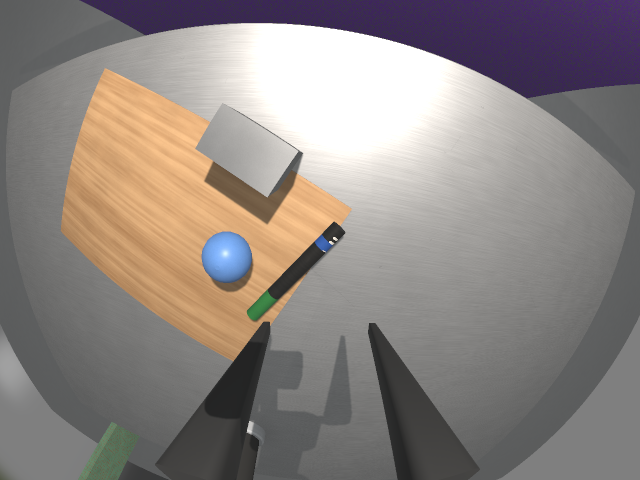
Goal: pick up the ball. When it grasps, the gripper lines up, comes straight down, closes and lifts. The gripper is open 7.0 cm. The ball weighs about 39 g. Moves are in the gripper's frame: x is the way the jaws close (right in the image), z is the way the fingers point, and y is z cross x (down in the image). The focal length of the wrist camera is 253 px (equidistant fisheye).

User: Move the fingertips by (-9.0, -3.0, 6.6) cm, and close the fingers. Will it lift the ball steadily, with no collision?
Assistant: Yes

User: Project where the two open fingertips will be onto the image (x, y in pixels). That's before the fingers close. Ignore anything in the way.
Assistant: (191, 251) and (259, 253)

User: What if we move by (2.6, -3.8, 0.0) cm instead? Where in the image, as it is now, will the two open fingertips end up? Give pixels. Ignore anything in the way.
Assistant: (306, 280) and (412, 280)
